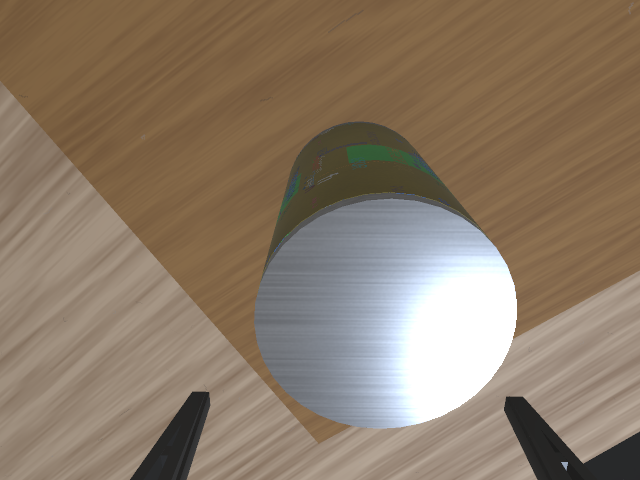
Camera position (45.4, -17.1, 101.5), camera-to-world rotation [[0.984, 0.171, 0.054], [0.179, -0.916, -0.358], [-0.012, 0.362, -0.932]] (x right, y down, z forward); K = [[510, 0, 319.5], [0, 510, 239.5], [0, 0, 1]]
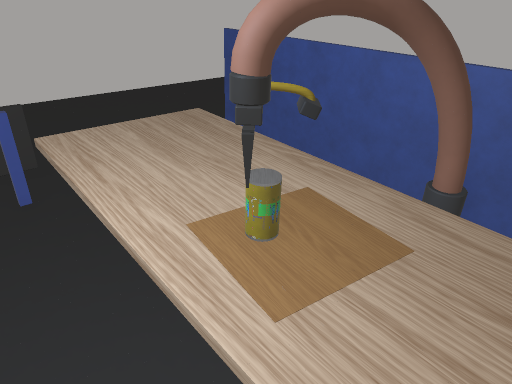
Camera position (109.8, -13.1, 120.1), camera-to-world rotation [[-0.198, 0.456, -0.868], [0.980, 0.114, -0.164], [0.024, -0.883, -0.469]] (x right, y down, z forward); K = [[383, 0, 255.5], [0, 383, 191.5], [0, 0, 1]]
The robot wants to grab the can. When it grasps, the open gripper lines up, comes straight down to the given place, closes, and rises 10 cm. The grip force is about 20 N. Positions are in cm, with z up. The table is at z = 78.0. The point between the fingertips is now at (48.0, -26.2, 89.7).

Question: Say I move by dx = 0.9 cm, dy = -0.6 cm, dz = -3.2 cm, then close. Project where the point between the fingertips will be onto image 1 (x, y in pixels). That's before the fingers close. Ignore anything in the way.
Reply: (373, 358)

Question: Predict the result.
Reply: A finger catches its edge, and pushes it aside.
